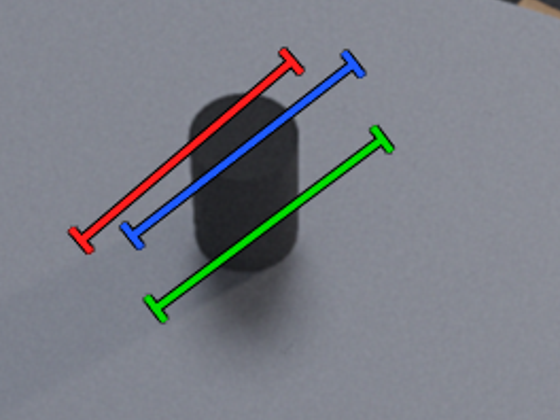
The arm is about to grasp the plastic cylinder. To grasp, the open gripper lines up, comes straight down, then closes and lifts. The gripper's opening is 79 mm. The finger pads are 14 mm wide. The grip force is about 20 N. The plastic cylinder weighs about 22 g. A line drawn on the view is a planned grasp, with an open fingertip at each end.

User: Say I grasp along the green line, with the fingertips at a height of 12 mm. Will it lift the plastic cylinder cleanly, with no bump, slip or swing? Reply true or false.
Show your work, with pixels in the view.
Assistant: Open fingertips: [155, 308] and [382, 139]
Way in: clear.
The fingers overlap it by 29 mm from their tips.
Width at the pads: 26 mm
Once gripped, the pads press on it about 15° from head-on.
Weight: about 22 g
Center of mass: [245, 184], 9 mm horizontally from the middle of where it's gripped
The pads can hold that.
Answer: true
